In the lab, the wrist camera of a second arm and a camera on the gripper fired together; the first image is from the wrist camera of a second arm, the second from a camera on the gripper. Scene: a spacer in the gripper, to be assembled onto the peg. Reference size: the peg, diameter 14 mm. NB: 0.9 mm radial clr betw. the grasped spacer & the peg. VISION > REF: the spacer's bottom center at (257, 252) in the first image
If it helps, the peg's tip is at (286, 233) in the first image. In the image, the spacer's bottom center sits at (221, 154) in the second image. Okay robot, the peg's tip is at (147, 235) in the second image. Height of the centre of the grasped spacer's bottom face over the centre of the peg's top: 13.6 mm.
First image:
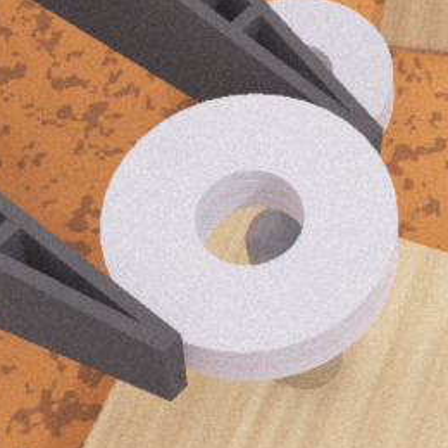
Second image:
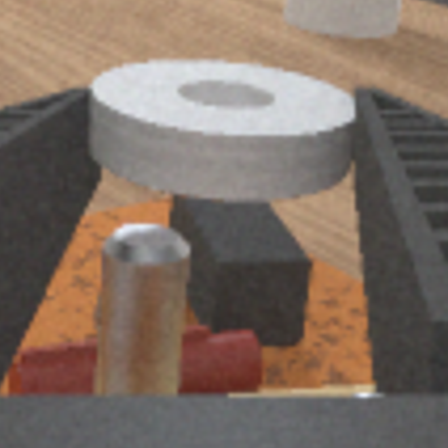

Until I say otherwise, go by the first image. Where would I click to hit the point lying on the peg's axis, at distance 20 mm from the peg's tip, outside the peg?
(274, 165)
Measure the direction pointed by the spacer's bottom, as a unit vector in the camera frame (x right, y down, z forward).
[-0.02, 0.40, 0.92]
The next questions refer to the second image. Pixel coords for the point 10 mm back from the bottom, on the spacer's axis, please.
(226, 94)
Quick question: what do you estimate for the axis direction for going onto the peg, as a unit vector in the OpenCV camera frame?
[-0.11, 0.95, 0.30]
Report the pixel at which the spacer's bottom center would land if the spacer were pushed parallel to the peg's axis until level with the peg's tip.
(214, 231)
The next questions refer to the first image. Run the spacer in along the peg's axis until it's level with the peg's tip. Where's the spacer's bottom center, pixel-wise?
(266, 294)
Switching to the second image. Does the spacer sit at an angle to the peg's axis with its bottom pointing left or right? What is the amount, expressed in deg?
0.0 deg
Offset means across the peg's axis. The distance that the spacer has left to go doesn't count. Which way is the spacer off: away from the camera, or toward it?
away
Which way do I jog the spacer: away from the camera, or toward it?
toward
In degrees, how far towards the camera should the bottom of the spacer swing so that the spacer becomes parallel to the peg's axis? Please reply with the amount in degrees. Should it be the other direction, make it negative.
0.0
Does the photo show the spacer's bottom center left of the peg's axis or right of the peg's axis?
Right
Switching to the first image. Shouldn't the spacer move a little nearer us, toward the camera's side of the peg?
No
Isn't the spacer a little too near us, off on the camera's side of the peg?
Yes
